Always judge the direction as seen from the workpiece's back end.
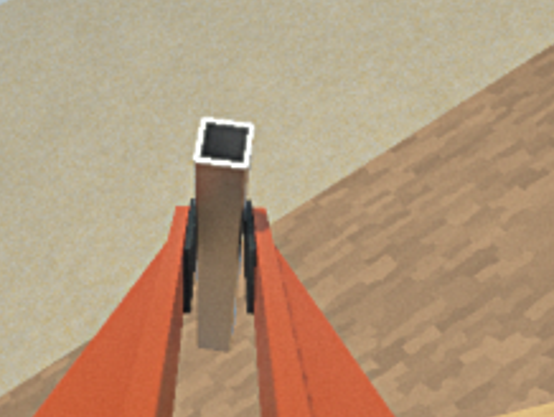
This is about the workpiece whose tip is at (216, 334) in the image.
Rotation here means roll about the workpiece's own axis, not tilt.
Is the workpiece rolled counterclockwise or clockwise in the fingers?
clockwise

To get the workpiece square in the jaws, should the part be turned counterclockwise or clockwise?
counterclockwise
